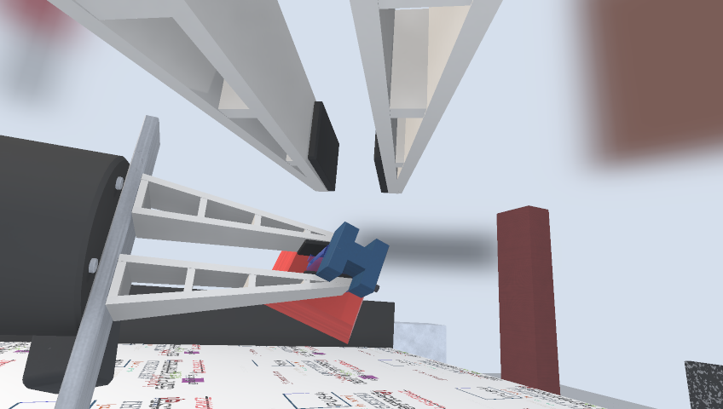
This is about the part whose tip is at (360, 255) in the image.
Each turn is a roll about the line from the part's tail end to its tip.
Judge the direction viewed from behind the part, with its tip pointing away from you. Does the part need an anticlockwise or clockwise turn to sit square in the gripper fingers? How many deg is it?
clockwise, 22°
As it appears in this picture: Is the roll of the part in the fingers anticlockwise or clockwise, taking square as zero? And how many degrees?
clockwise, 22°
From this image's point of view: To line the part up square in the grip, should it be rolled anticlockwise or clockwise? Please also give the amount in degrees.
anticlockwise, 22°
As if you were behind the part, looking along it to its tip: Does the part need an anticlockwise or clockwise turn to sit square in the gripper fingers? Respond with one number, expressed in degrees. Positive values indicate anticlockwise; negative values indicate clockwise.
-22
